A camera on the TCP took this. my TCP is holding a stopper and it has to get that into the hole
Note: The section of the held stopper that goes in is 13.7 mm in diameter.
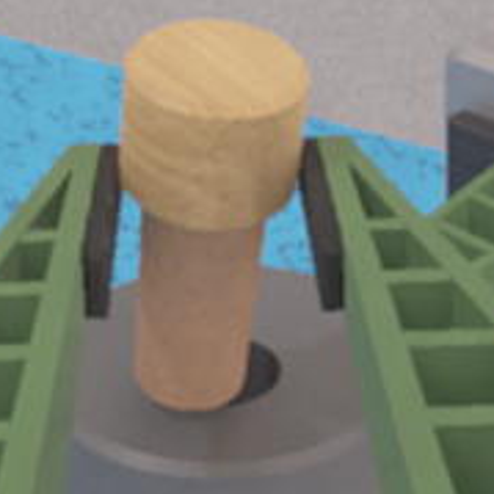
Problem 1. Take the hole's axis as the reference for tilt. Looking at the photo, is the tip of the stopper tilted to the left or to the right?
To the left.
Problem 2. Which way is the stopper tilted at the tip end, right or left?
Left
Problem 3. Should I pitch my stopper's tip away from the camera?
No.
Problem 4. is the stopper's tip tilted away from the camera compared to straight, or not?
yes
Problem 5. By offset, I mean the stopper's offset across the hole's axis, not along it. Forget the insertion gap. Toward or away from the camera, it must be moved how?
Away from the camera
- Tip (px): x=189, y=371
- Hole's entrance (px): x=219, y=369
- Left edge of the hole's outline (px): x=157, y=372
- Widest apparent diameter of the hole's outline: 124 px
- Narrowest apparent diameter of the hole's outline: 71 px
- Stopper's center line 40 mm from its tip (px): x=216, y=72
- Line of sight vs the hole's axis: 57 degrees
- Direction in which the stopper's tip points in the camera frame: [-0.07, 0.89, 0.44]
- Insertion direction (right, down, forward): [0.04, 0.95, 0.30]
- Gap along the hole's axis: 3 mm
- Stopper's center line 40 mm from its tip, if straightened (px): x=175, y=46
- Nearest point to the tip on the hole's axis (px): x=218, y=351
